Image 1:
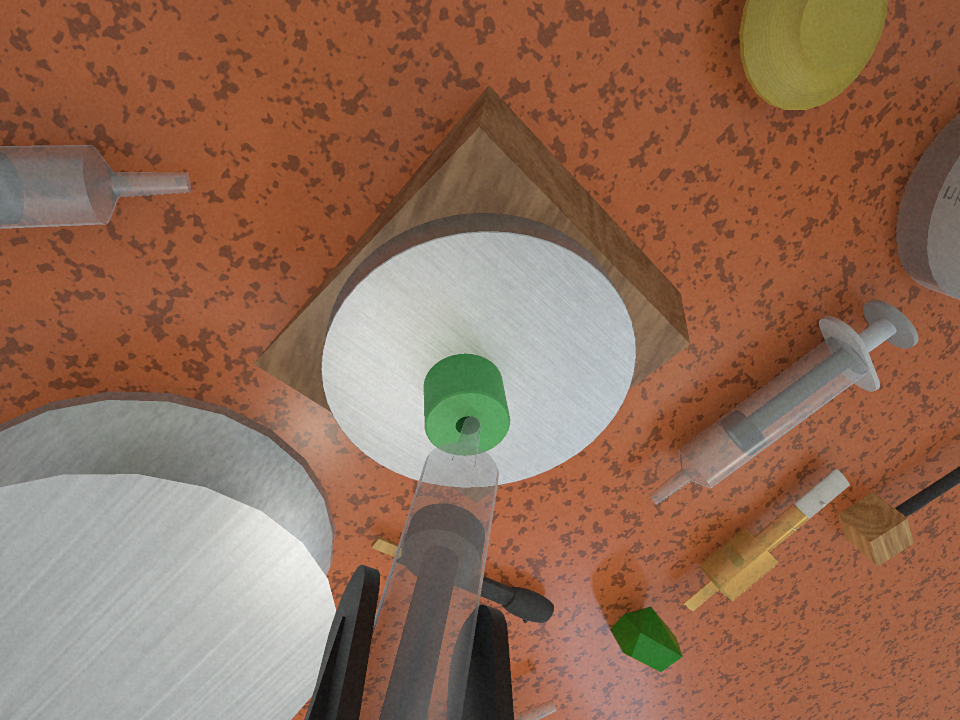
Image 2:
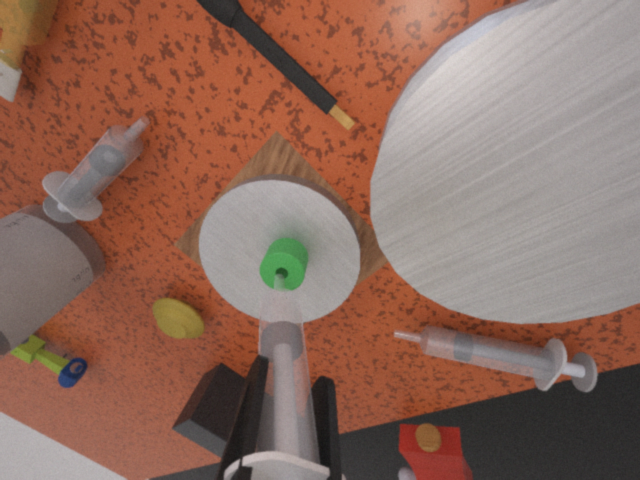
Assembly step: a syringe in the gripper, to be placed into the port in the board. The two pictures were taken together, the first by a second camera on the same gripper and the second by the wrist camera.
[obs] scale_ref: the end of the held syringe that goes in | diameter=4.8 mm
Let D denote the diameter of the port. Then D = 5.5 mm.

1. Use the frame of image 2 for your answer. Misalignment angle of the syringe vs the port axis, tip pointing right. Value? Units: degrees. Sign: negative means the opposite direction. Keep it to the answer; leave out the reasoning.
-14
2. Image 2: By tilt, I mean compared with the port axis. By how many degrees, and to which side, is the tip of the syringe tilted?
14° to the left
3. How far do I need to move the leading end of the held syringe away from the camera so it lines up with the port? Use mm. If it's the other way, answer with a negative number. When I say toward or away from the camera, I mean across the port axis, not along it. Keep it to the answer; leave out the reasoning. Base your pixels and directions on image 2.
-1.8
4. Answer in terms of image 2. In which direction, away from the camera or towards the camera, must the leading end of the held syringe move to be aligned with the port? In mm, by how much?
towards, 1.8 mm
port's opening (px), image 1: (467, 425)
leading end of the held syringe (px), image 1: (472, 423)
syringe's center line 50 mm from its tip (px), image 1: (426, 621)
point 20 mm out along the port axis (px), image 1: (475, 493)
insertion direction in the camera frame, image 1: [-0.09, -0.57, 0.82]
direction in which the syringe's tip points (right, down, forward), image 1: [0.13, -0.50, 0.86]
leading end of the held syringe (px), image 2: (279, 277)
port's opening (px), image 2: (281, 273)
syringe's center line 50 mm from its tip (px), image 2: (283, 383)
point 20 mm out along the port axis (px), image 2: (271, 302)
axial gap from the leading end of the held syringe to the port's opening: 1.1 mm
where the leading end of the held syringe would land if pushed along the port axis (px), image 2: (279, 276)
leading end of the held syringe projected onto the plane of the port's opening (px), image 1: (472, 420)
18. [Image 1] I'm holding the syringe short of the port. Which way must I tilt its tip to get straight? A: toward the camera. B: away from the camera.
A
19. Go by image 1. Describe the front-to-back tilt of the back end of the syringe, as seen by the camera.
Leaning toward the camera
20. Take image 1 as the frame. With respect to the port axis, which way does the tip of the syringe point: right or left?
right
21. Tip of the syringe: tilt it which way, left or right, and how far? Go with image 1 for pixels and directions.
12° to the left
